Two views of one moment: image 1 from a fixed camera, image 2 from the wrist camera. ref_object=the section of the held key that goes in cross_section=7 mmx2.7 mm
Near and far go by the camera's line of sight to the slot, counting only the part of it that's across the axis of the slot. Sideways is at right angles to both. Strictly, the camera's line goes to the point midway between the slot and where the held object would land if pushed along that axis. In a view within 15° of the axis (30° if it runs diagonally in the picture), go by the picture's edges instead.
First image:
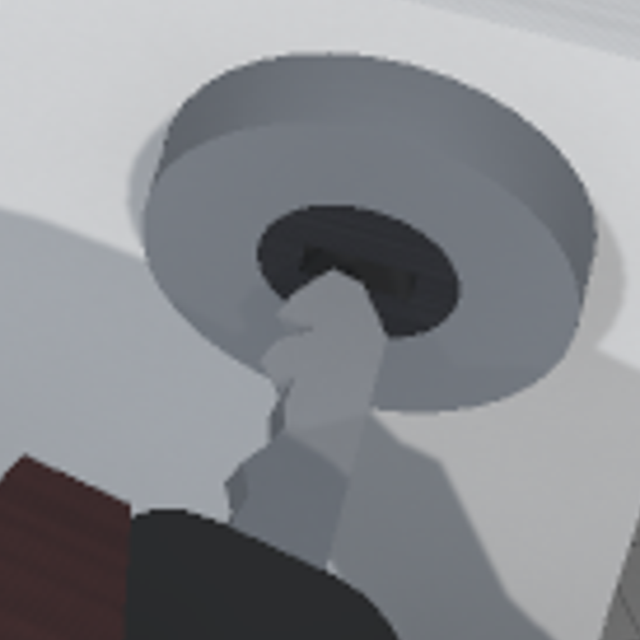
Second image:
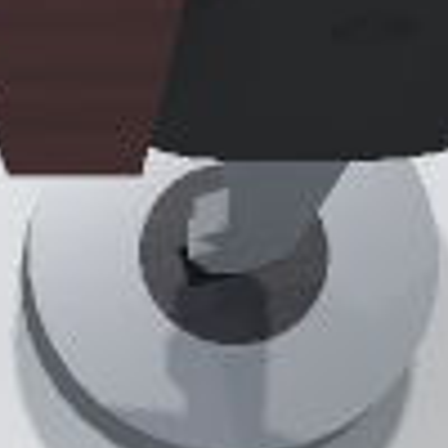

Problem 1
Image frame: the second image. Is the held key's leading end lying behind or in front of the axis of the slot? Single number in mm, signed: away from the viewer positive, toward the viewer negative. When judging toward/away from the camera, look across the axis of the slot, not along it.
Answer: -0.8
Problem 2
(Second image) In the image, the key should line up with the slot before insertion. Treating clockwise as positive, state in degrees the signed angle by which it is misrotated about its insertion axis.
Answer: +17°
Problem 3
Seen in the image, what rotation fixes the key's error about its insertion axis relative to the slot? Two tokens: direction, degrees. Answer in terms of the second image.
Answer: anticlockwise 17
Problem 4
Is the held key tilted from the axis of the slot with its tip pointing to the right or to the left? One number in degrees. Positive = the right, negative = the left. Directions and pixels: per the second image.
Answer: 0
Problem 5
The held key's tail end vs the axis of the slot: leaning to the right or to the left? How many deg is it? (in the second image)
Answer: 0°
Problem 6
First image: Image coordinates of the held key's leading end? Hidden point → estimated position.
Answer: x=338, y=286
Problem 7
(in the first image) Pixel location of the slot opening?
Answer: x=358, y=272
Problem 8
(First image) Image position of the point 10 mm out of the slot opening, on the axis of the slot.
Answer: x=323, y=397
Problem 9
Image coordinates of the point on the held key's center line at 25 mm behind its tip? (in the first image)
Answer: x=248, y=613
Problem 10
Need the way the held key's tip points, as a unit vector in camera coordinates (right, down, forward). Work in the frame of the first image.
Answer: [0.27, -0.69, 0.67]
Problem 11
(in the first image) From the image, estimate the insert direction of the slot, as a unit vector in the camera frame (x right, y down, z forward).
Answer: [0.27, -0.69, 0.67]
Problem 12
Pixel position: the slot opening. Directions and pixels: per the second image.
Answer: x=233, y=253
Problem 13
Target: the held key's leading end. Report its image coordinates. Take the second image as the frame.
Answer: x=225, y=253
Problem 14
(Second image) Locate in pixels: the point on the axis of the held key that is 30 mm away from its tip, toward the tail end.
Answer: x=331, y=64
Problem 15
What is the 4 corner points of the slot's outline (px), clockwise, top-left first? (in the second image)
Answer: x=176, y=248, x=277, y=219, x=291, y=258, x=190, y=288
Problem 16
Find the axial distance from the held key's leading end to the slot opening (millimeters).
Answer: 1.3 mm
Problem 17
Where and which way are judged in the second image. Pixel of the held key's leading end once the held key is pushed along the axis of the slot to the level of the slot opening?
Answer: x=221, y=260
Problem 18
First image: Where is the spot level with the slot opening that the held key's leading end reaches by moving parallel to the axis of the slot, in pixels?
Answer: x=342, y=270
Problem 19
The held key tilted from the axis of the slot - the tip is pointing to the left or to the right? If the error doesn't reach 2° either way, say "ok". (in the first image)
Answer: ok
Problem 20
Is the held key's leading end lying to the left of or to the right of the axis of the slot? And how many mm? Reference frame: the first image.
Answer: left, 1.0 mm
